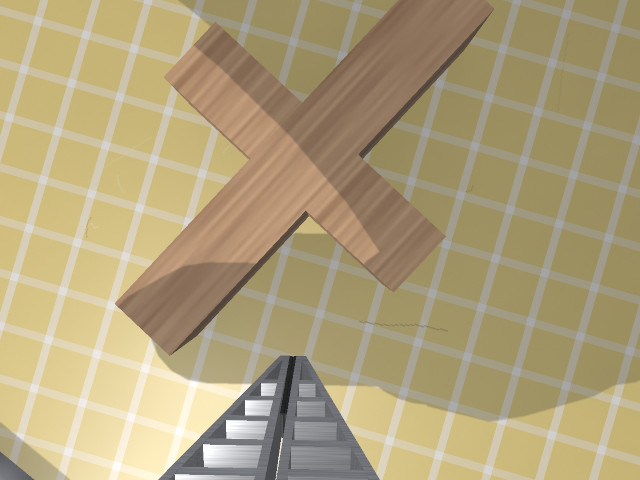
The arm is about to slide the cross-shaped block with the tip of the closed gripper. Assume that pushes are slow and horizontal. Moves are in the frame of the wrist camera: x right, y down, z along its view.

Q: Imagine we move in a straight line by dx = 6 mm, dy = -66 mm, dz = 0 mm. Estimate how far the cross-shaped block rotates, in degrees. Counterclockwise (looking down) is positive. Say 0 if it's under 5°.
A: 0
